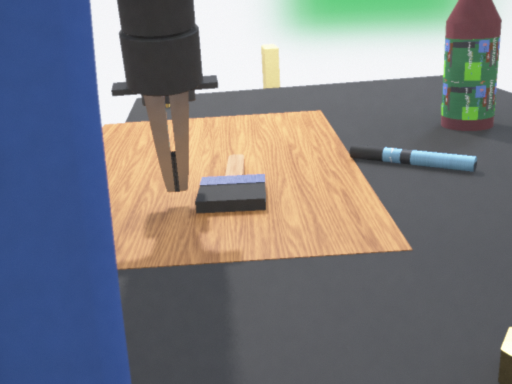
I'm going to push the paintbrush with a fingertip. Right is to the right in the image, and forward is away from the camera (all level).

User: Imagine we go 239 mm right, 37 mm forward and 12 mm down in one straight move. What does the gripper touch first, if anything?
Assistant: The paintbrush
